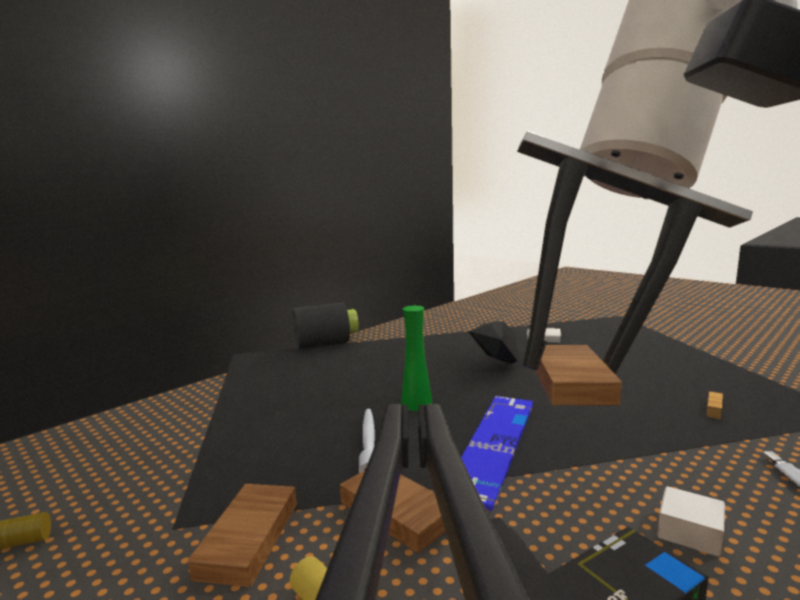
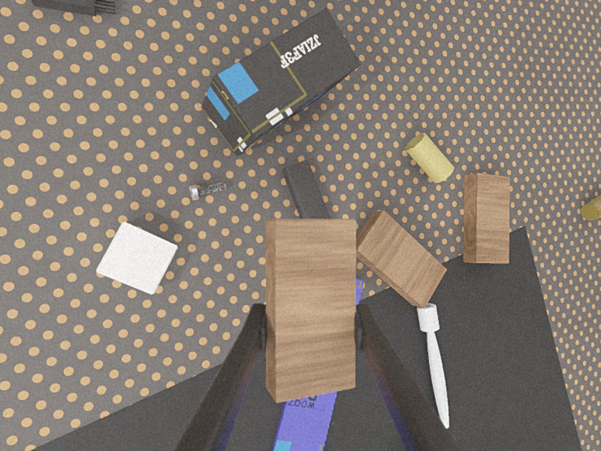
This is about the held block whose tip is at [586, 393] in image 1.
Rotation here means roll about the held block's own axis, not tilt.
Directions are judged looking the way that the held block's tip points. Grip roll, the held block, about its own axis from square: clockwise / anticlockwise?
clockwise
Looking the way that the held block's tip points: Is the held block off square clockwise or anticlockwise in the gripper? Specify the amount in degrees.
21° clockwise
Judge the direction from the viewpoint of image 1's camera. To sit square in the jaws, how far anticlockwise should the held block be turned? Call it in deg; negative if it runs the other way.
-21
